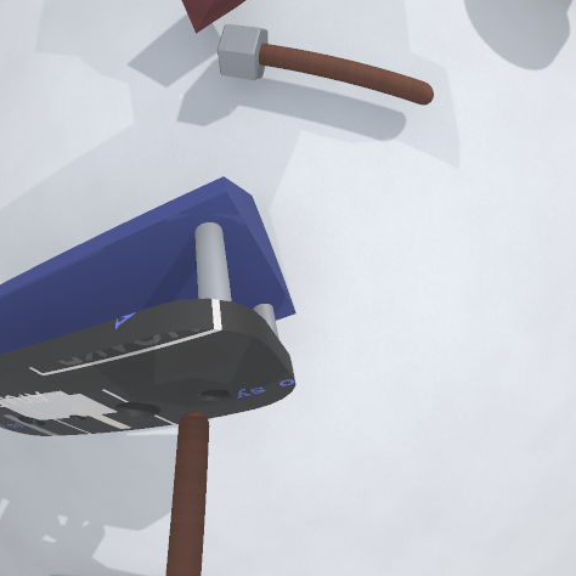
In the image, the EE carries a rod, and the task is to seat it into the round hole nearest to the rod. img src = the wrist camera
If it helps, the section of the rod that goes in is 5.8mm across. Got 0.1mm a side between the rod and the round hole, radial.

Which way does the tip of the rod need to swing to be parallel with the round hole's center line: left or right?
Left

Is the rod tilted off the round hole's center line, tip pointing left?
No

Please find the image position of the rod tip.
(194, 411)

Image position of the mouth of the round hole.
(214, 395)

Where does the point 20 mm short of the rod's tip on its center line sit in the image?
(188, 513)

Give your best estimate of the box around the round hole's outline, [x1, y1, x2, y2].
[199, 390, 230, 400]

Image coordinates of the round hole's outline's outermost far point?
(214, 400)

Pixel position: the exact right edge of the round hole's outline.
(230, 394)

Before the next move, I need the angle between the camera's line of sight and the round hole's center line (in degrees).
70

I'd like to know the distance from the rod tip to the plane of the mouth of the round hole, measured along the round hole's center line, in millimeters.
3

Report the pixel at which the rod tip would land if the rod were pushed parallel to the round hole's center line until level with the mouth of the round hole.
(194, 396)

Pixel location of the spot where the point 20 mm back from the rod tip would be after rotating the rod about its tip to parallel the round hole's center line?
(196, 513)
